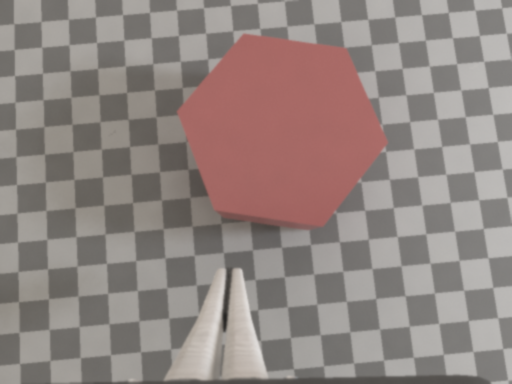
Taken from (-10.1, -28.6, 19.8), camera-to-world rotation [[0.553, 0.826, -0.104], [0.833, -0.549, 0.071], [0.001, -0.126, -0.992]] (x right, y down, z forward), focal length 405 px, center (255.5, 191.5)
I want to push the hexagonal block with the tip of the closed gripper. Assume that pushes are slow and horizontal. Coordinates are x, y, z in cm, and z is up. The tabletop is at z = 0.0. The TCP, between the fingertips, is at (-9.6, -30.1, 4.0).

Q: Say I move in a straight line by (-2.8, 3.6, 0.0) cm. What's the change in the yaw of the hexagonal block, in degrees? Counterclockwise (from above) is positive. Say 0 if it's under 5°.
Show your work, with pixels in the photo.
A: The push goes from (229, 276) to (268, 164).
In the photo, it goes mostly up.
The center of mass is at (278, 141). Projected to the push's height, it's at (281, 130).
The push's line passes through the center of mass.
Pushing up, through the center of mass, slides it with almost no turn.
Answer: 0

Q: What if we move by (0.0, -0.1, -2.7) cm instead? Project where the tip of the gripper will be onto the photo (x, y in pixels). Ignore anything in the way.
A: (231, 272)

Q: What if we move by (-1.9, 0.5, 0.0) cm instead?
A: (215, 227)

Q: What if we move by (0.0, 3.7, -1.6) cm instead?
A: (305, 224)

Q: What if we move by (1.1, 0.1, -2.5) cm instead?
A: (248, 292)

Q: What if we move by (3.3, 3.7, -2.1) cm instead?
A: (345, 289)
